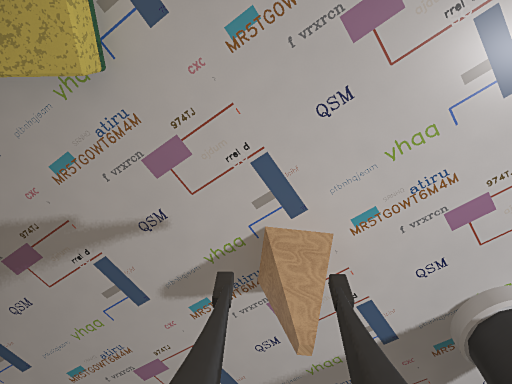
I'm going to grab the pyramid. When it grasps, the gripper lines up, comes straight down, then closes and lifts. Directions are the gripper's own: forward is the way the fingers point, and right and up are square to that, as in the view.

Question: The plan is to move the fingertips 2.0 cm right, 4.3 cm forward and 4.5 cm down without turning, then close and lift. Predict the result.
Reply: It slips out as the fingers close.

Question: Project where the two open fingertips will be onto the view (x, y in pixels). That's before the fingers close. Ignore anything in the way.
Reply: (269, 288) and (341, 289)

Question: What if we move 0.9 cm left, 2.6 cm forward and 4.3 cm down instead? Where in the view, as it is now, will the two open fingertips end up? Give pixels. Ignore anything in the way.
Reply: (225, 302) and (301, 304)

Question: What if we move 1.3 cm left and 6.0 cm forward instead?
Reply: (223, 220) and (295, 221)

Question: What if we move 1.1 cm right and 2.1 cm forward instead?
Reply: (256, 254) and (341, 256)

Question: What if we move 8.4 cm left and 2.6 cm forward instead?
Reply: (100, 245) and (182, 247)

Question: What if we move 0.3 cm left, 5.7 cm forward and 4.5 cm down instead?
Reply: (238, 275) and (305, 276)

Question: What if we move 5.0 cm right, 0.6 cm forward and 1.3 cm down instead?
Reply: (324, 290) and (414, 292)

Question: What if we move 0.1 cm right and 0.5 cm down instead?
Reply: (237, 284) and (330, 286)

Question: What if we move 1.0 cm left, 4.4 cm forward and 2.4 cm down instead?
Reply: (225, 262) and (299, 264)
